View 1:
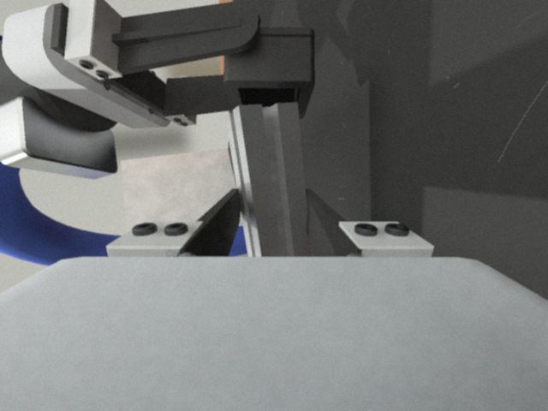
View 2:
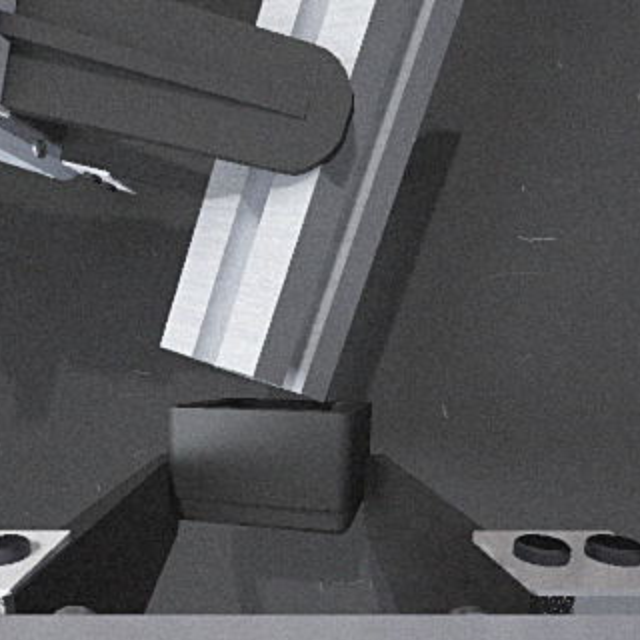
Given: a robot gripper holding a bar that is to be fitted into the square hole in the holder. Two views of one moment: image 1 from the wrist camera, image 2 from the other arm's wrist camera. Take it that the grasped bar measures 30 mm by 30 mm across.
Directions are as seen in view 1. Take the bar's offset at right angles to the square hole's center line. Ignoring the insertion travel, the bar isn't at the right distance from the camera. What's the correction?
Move it farther from the camera.
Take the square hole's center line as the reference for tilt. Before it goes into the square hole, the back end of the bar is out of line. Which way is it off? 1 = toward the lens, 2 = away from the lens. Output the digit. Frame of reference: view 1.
2
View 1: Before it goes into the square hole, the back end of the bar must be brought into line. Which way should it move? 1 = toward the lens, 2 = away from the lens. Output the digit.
1
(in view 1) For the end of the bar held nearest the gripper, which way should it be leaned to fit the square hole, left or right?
left
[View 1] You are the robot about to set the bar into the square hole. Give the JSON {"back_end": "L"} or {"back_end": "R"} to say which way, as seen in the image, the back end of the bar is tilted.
{"back_end": "R"}
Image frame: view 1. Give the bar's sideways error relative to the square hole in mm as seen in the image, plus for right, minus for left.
-5.9 mm
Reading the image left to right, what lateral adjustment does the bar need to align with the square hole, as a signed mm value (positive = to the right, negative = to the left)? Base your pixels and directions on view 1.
+5.9 mm
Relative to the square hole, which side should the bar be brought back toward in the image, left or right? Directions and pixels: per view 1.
Right
